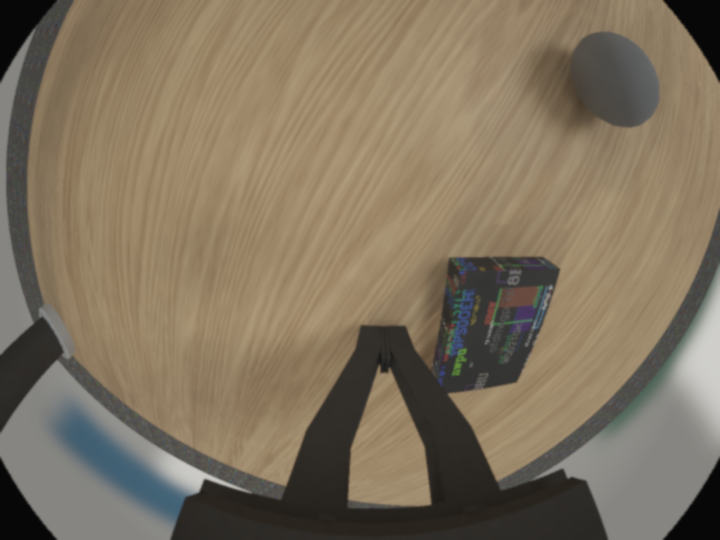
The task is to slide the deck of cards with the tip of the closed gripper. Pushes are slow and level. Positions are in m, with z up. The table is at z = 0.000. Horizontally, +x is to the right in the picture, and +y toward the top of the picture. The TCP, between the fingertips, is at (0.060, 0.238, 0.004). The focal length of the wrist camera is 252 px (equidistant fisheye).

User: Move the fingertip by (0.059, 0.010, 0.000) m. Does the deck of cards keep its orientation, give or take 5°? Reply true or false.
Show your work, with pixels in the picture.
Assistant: The push goes from (382, 333) to (488, 316).
In the picture, it goes mostly right.
The center of mass is at (491, 331). Projected to the push's height, it's at (489, 327).
The push's line passes above the center of mass.
Pushing right, above the center of mass, turns it clockwise.
Answer: false

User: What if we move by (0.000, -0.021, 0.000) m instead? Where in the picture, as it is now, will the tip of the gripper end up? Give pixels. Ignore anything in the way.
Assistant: (380, 361)
